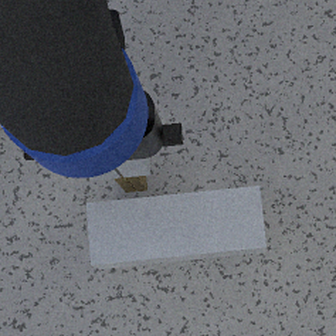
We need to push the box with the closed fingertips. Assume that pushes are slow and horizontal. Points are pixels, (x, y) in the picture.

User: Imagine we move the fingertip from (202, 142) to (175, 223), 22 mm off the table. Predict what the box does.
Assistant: It slides along with almost no turn.
